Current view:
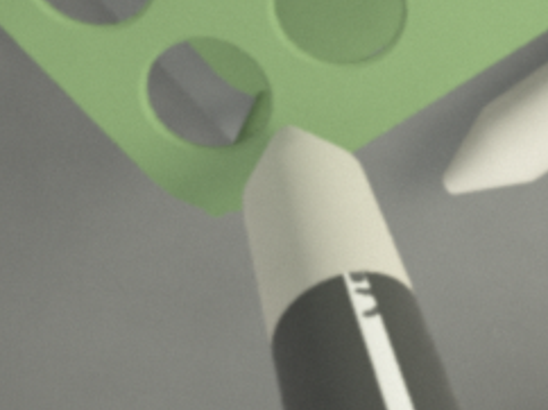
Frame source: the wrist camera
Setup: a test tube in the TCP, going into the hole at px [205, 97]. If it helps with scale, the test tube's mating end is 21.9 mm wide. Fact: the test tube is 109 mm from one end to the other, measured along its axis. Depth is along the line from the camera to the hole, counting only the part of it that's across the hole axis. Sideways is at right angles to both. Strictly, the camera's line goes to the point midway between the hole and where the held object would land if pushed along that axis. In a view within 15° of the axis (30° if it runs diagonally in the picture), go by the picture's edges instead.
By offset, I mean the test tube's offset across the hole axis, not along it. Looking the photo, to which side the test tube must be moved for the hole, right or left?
Left
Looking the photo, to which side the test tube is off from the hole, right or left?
Right
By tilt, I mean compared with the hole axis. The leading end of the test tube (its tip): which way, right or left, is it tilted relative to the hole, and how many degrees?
Left, 19.0°
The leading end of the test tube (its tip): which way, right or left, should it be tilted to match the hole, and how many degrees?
Right, 19.0°
